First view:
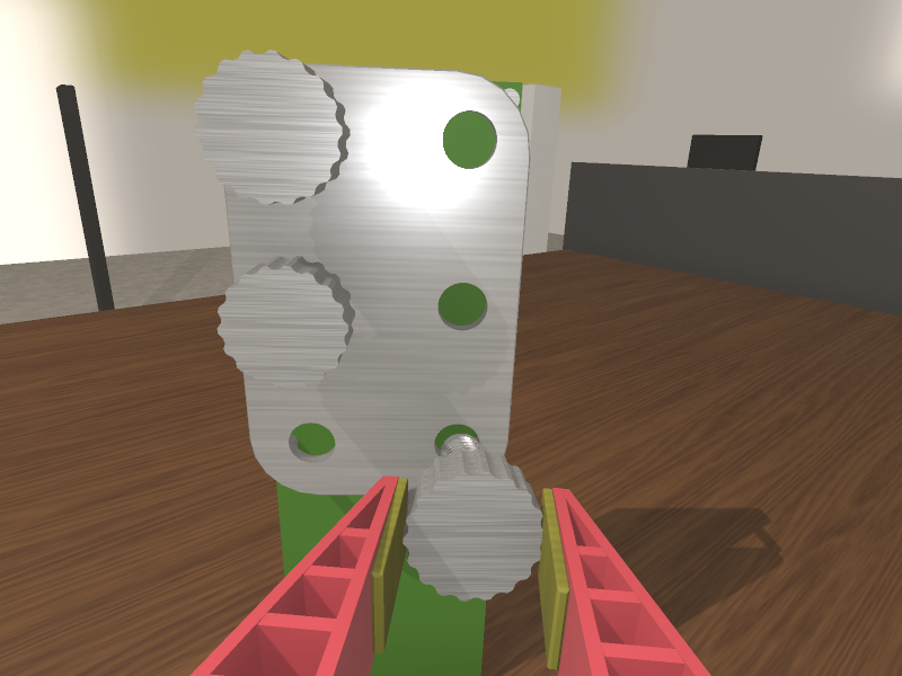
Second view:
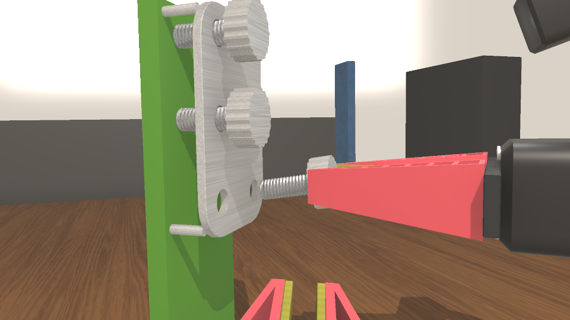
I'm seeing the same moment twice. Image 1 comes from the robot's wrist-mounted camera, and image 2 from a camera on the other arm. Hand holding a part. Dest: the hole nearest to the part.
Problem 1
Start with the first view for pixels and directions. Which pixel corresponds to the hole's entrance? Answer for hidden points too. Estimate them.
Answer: [456, 444]
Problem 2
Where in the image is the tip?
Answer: [461, 452]
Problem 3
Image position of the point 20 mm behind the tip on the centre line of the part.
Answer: [466, 485]
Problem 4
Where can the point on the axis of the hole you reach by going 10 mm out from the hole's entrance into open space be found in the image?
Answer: [458, 463]
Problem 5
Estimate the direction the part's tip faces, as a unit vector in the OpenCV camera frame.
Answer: [-0.05, -0.19, 0.98]
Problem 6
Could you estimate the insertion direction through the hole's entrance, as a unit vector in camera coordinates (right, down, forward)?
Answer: [-0.04, -0.33, 0.94]
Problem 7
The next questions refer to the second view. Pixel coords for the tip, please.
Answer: [263, 189]
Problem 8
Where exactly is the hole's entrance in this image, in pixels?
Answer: [254, 190]
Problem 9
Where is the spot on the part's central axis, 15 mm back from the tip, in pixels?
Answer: [287, 186]
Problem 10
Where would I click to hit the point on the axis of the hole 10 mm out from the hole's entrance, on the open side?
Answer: [270, 191]
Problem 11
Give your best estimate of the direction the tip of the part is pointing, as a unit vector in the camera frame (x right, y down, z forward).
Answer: [-0.94, 0.14, 0.32]
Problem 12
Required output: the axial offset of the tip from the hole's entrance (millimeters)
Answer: 5.2
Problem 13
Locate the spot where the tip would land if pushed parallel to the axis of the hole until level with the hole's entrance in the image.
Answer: [254, 189]
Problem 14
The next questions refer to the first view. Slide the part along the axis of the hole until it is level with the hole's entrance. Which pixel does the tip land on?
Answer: [460, 443]
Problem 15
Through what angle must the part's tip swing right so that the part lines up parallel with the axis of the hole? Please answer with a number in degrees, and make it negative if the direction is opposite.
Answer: 1
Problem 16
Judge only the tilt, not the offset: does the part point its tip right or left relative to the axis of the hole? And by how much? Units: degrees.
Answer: 1° left
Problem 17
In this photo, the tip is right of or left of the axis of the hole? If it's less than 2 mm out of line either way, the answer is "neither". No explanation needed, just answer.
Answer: neither
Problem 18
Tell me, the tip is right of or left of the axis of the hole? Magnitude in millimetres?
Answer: 0.9 mm right
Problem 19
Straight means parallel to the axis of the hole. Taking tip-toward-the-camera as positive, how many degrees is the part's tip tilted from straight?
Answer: -8 degrees
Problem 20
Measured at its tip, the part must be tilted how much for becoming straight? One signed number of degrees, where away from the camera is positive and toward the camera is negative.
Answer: -8°
